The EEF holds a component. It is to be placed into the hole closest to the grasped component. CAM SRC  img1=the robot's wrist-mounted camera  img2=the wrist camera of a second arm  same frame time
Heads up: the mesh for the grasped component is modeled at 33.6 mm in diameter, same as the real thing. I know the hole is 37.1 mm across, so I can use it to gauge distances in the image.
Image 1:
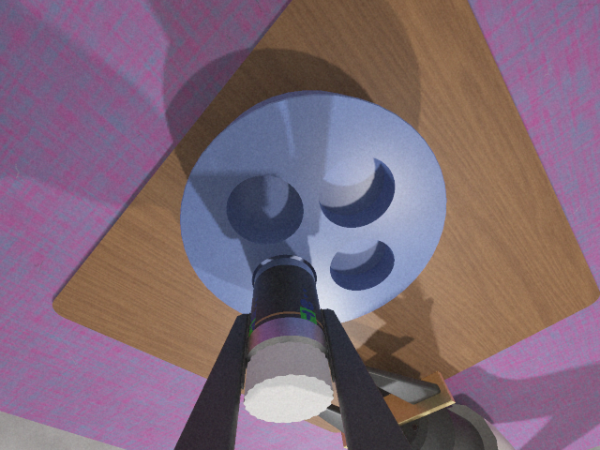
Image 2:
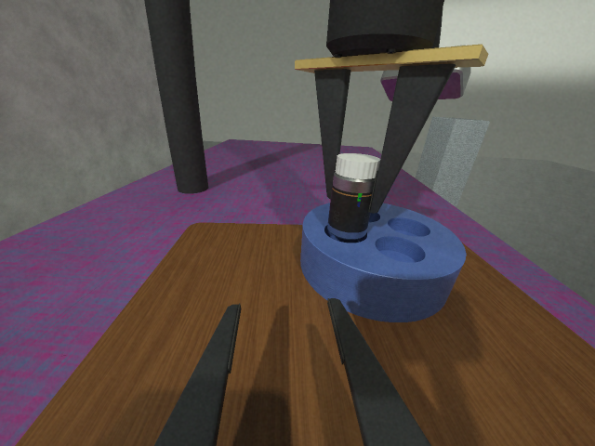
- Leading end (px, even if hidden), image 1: (284, 279)
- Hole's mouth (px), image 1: (284, 281)
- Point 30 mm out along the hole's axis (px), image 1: (286, 324)
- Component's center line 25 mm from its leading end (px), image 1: (285, 314)
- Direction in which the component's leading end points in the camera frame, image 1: [-0.08, -0.49, 0.87]
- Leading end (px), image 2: (346, 230)
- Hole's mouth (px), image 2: (345, 231)
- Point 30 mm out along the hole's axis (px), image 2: (350, 199)
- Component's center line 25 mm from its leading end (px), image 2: (350, 204)
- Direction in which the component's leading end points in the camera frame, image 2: [-0.05, 0.89, 0.46]
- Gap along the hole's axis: 0.2 mm
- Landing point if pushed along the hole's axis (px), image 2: (346, 231)
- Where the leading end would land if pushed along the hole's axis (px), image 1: (284, 279)

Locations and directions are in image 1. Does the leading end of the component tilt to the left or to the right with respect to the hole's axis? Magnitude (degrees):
Left, 0.1°

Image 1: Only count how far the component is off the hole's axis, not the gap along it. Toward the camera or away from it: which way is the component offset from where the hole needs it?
Toward

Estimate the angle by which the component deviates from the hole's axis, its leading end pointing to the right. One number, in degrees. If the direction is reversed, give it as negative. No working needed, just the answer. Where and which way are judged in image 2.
-0.1

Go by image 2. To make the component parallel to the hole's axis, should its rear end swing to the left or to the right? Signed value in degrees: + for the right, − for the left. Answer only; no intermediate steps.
-0.1
